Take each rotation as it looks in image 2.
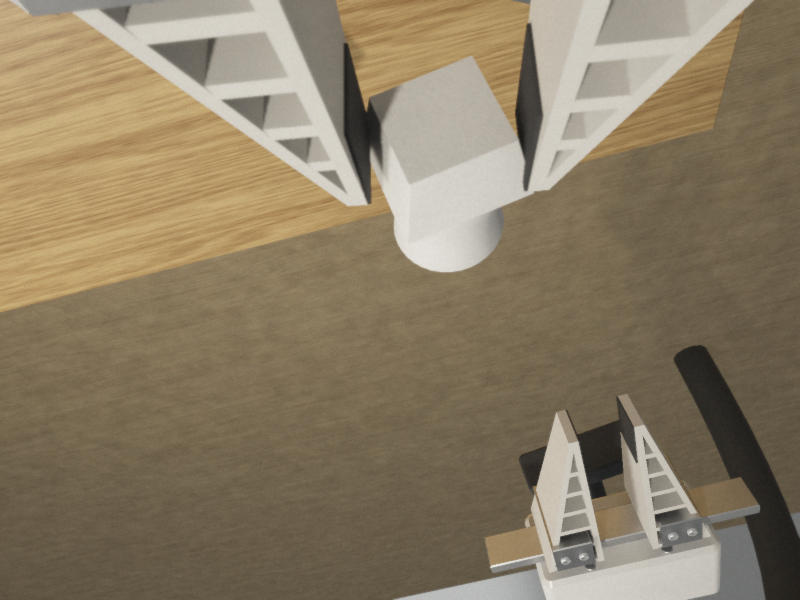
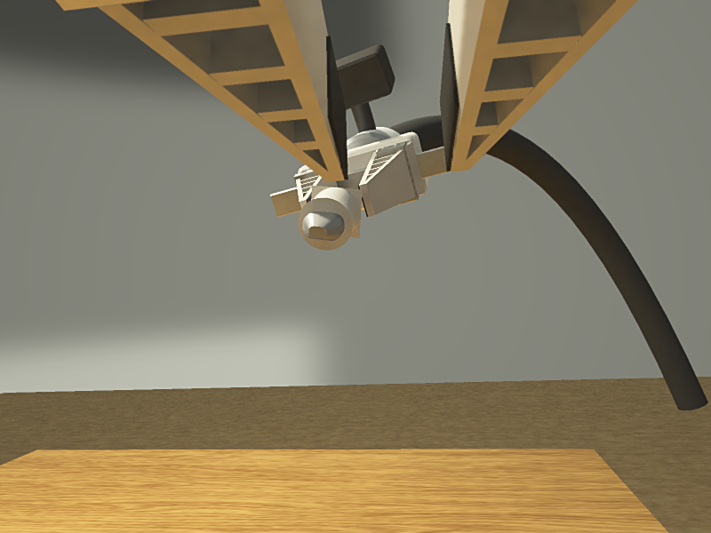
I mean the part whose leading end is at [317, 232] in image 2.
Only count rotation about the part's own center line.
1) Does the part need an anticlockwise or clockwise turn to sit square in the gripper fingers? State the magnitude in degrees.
Anticlockwise, 20 deg
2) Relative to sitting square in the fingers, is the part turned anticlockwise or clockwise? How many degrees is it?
Clockwise, 20 deg
